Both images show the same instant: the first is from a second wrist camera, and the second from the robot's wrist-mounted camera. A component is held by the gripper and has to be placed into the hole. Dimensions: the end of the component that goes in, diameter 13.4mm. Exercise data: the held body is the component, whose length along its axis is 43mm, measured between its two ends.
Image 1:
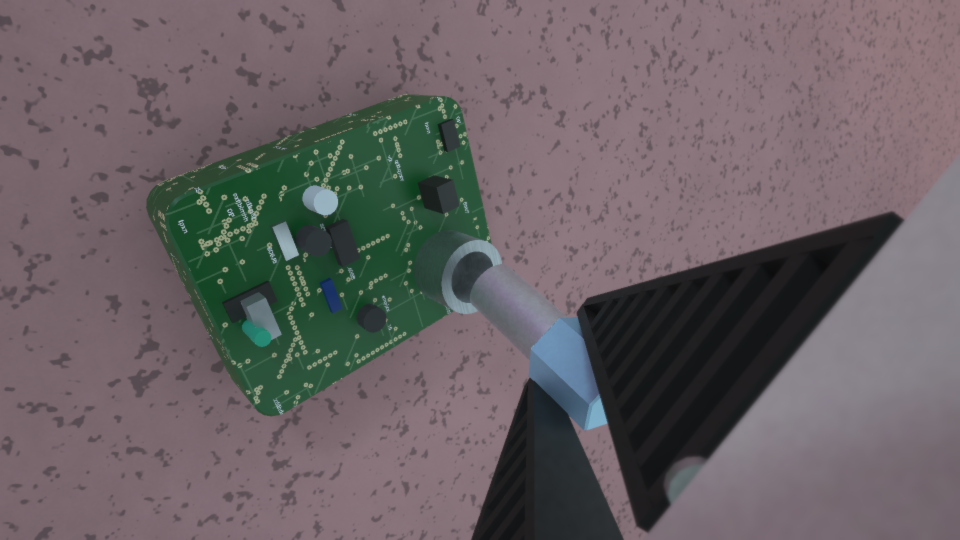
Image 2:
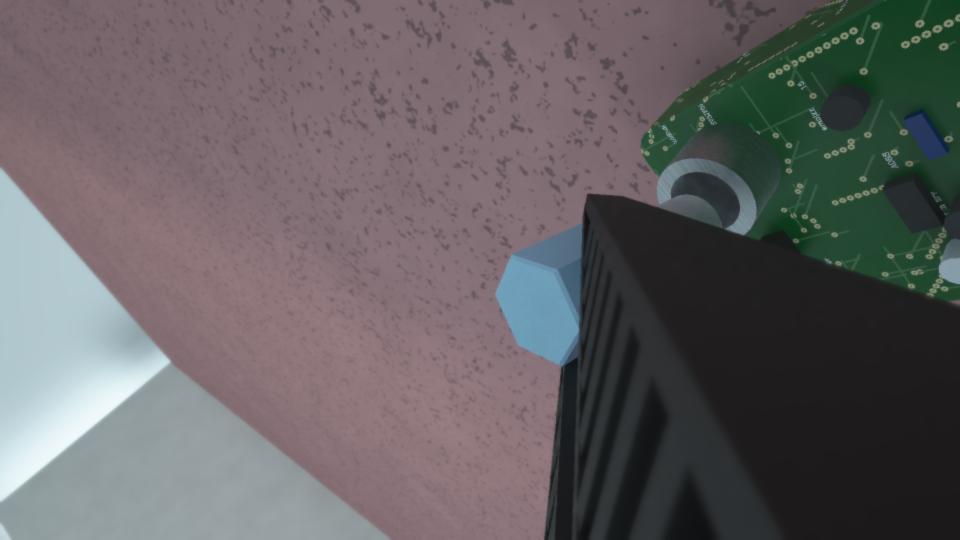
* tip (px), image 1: (491, 286)
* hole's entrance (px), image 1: (473, 277)
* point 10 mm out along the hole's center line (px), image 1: (497, 287)
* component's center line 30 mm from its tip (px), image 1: (573, 361)
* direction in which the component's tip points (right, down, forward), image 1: [-0.60, -0.54, 0.58]
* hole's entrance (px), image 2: (704, 202)
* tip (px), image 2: (690, 228)
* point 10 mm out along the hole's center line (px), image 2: (682, 231)
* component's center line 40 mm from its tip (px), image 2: (547, 304)
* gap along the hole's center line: 8.8 mm
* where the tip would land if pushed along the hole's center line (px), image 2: (709, 202)
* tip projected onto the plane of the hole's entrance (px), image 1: (470, 277)

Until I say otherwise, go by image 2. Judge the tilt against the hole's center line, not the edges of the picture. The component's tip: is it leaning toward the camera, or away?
away

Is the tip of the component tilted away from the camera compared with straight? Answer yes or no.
yes

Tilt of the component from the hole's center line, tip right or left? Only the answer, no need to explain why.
right

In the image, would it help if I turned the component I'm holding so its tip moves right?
No

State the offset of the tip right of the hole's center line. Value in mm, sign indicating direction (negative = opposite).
0.8

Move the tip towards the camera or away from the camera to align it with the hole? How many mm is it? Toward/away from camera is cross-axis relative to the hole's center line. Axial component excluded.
away, 0.6 mm
